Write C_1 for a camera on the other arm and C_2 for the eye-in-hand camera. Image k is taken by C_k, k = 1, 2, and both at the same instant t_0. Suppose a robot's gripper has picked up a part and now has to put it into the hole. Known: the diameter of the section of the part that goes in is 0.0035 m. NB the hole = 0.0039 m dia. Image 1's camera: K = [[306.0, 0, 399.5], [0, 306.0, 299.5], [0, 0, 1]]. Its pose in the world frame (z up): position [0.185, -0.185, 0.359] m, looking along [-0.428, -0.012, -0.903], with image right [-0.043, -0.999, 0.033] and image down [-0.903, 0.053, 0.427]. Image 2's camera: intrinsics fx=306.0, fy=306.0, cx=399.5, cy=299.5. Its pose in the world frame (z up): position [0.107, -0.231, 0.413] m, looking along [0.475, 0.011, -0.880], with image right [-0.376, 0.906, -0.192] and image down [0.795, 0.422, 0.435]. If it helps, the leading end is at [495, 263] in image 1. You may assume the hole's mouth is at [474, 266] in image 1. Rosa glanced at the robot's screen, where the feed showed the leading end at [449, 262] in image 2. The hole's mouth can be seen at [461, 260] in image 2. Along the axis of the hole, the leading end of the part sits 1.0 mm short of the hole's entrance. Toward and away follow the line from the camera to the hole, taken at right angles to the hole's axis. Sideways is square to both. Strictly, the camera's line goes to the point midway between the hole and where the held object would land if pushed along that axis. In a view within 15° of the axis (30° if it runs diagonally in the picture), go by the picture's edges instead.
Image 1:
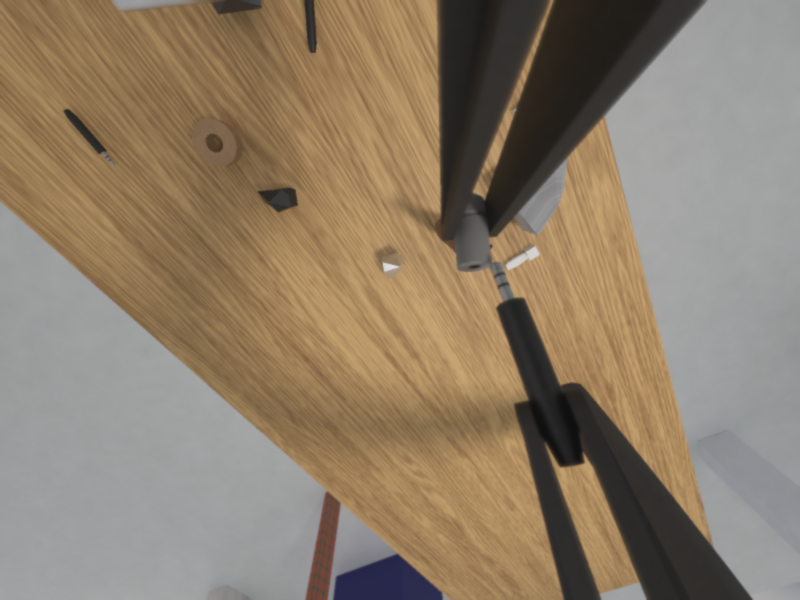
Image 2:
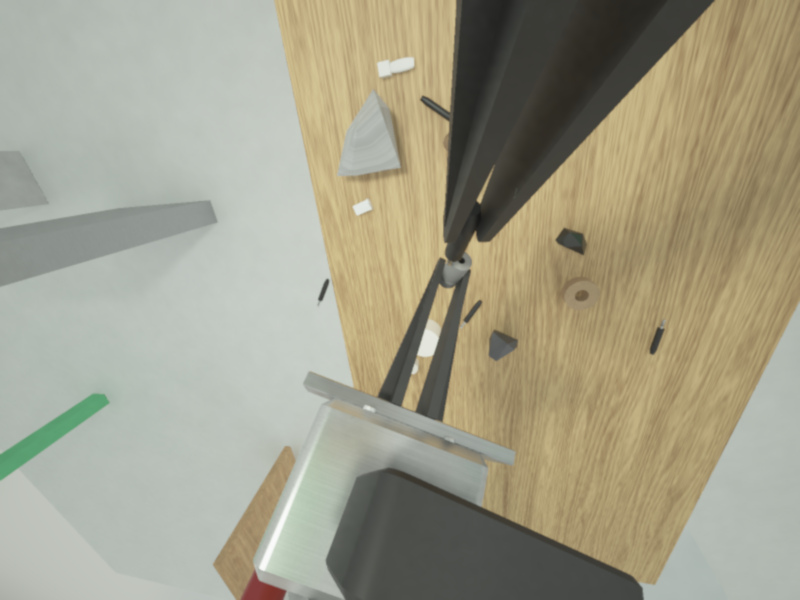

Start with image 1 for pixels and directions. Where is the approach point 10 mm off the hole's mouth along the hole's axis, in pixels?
[477, 297]
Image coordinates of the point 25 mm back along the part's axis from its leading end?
[524, 340]
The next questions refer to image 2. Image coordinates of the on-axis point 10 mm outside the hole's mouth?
[469, 250]
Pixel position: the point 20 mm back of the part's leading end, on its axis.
[455, 247]
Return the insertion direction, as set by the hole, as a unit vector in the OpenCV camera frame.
[-0.18, 0.36, 0.92]
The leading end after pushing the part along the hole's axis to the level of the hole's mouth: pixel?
[449, 263]
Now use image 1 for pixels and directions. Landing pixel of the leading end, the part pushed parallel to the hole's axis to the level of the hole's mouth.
[494, 260]
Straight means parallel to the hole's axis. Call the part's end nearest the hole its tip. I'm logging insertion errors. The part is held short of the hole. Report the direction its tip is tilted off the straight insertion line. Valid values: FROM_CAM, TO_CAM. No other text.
FROM_CAM
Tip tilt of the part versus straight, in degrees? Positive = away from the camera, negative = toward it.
+12°
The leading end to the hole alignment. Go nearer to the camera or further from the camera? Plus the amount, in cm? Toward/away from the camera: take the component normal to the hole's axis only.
0.30 cm further
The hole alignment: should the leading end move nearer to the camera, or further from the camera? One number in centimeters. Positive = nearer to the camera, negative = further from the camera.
-0.30
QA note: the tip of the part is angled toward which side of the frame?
Left
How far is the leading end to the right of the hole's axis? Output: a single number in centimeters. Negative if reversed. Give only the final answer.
0.62
